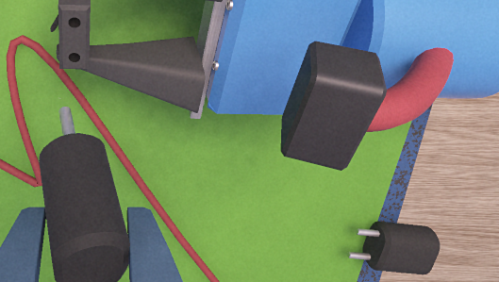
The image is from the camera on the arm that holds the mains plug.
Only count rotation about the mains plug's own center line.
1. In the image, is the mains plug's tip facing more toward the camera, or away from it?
Away

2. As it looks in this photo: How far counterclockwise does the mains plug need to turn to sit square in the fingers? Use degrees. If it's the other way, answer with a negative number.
0
